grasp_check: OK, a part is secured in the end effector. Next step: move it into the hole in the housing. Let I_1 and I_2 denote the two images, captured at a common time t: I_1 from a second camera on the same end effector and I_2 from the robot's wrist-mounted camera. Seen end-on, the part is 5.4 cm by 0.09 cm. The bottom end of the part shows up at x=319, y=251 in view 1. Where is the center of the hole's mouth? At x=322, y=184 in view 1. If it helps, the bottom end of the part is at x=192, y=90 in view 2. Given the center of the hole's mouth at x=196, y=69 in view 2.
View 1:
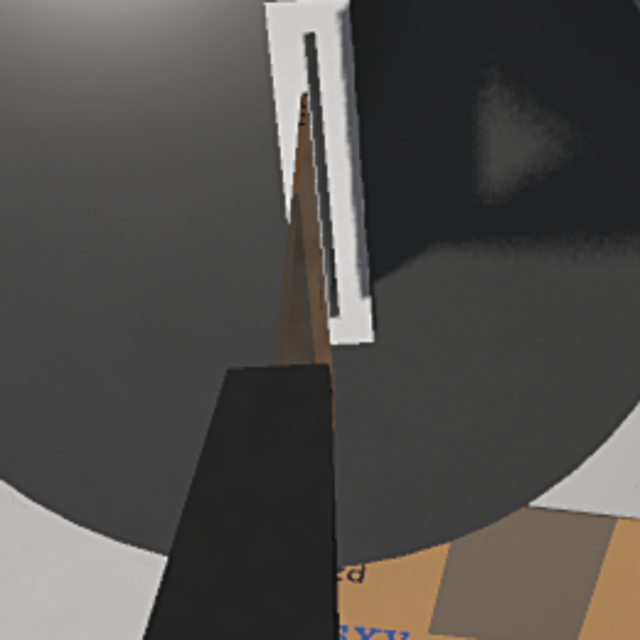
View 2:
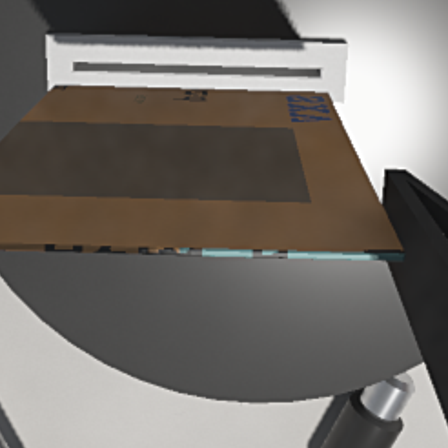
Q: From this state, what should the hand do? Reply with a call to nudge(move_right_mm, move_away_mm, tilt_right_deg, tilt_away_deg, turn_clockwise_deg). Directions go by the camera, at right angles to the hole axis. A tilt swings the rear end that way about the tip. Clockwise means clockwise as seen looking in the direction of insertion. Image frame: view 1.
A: nudge(0.0, 0.1, 0, 0, 0)
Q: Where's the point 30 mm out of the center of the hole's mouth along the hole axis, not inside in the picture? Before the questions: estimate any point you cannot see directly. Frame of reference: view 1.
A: x=318, y=279
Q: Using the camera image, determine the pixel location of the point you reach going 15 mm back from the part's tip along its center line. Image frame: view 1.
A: x=316, y=305
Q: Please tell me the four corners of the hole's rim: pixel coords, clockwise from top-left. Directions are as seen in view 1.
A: x=303, y=36, x=315, y=35, x=339, y=315, x=329, y=316
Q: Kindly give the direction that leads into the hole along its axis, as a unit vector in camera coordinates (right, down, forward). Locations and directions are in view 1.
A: [0.00, -0.44, 0.90]
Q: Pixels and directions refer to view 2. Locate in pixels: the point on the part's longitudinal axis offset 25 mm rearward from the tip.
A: x=185, y=119
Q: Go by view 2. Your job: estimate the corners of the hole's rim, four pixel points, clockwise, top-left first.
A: x=74, y=62, x=319, y=68, x=318, y=77, x=75, y=70
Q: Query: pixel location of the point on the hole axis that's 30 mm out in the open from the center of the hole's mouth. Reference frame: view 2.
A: x=190, y=98
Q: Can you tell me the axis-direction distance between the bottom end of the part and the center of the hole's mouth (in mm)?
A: 22.1
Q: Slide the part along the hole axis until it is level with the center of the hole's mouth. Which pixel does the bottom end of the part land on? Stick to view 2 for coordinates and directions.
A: x=196, y=70
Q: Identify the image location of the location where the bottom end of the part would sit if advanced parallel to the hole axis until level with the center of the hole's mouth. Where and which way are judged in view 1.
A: x=322, y=183
